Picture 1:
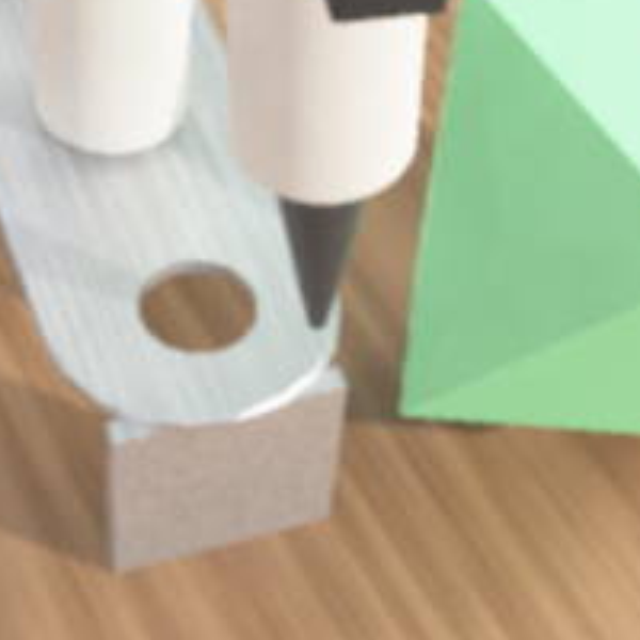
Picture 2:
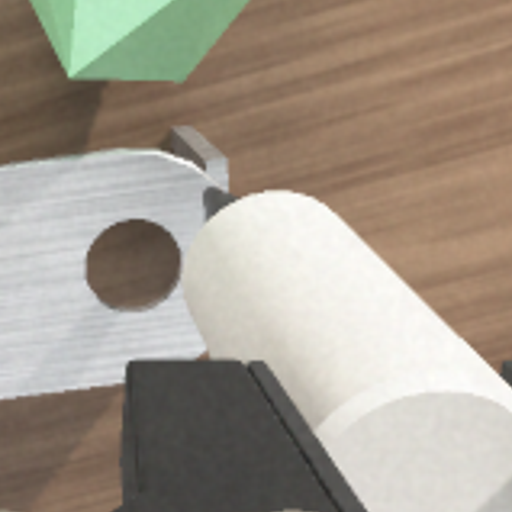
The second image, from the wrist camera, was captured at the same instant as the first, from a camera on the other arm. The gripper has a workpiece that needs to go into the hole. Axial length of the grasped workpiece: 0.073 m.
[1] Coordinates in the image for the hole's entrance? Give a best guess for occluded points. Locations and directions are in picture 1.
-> (197, 306)
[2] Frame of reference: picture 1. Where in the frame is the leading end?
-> (317, 321)
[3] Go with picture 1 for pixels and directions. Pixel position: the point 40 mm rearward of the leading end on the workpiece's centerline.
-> (324, 54)
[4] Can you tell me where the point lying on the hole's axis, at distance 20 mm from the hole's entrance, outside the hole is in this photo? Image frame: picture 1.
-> (202, 184)
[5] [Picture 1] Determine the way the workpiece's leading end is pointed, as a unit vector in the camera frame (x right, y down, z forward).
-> [0.00, 0.52, 0.85]
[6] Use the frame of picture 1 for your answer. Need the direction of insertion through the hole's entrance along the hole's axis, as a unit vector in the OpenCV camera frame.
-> [-0.06, 0.53, 0.85]
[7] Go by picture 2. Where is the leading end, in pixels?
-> (211, 194)
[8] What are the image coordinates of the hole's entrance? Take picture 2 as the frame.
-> (133, 266)
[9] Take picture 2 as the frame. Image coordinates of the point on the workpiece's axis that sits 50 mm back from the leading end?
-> (324, 354)
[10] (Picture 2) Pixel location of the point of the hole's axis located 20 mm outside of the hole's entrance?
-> (156, 313)
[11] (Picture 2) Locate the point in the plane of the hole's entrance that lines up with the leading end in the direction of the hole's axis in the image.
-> (202, 185)
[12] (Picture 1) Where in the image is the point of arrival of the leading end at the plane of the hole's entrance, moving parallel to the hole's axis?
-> (313, 354)
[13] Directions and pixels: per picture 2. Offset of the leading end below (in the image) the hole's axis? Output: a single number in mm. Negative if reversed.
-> -11.6
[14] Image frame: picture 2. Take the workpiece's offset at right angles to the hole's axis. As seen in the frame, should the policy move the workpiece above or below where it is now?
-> Below
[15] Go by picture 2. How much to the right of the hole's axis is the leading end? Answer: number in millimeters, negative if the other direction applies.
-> 8.8
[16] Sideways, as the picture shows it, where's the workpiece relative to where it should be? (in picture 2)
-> Too far right
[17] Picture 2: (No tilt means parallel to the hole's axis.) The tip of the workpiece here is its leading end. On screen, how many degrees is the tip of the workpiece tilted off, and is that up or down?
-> 3°, up
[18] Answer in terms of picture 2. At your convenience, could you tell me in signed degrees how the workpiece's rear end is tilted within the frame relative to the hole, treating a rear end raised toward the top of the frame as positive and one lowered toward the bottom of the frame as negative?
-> -3°
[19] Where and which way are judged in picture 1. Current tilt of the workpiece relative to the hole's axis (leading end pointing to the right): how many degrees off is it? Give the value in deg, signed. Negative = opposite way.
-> 3
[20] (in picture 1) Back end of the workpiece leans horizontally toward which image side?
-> Left
